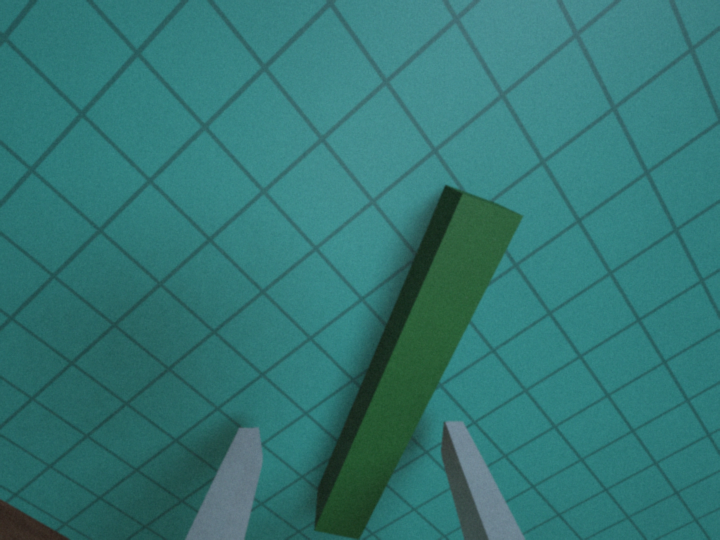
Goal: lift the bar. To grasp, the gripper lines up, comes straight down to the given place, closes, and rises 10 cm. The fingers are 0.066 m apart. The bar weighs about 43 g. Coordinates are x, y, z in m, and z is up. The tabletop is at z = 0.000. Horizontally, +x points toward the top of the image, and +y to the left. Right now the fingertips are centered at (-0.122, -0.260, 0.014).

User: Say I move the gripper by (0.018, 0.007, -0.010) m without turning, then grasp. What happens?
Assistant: A finger hits the bar on the way in.

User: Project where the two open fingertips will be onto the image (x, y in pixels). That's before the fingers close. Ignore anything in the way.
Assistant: (242, 383) and (420, 378)

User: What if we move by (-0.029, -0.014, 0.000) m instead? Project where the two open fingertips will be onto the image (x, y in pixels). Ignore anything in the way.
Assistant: (303, 499) and (470, 493)

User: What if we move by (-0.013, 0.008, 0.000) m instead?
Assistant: (241, 470) and (417, 464)

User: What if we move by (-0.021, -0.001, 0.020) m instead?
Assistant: (256, 538) and (453, 530)

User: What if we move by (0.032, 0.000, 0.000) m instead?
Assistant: (251, 366) and (449, 361)

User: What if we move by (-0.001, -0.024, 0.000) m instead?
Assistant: (328, 442) and (507, 436)

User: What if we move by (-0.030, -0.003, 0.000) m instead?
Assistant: (276, 501) and (444, 494)
